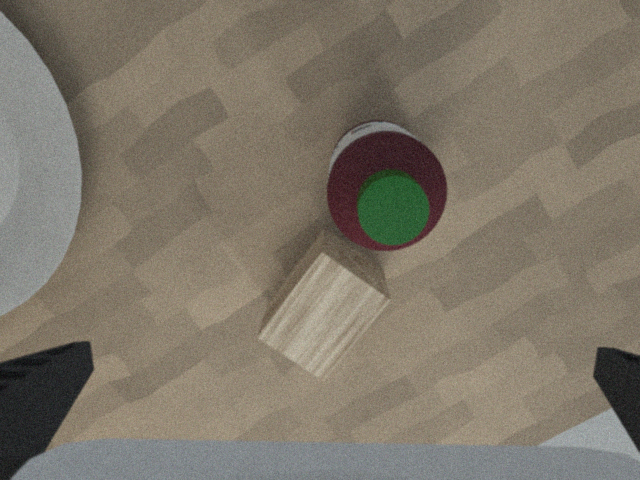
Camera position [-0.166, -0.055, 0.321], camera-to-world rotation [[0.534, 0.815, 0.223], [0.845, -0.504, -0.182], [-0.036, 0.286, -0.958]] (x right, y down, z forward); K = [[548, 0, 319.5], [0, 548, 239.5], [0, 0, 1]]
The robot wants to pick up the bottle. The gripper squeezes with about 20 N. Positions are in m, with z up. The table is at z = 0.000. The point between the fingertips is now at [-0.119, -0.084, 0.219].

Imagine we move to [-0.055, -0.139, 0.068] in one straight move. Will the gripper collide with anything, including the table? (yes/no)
no

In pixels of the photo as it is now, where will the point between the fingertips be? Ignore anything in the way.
[314, 358]

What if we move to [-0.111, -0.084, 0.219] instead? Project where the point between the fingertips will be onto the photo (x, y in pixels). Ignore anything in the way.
[359, 387]
